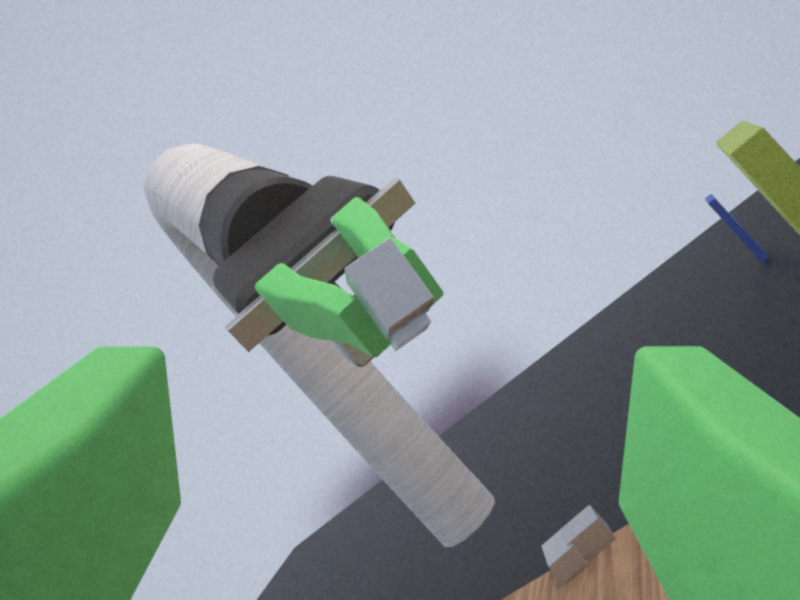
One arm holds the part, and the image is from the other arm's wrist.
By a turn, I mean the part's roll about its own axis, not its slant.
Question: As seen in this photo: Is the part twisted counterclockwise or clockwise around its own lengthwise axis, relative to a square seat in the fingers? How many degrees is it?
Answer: 8° clockwise
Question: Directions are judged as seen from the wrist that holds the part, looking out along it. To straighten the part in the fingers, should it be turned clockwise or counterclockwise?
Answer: Clockwise
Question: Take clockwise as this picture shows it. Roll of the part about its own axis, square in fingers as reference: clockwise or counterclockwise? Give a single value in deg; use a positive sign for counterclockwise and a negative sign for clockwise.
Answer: -8
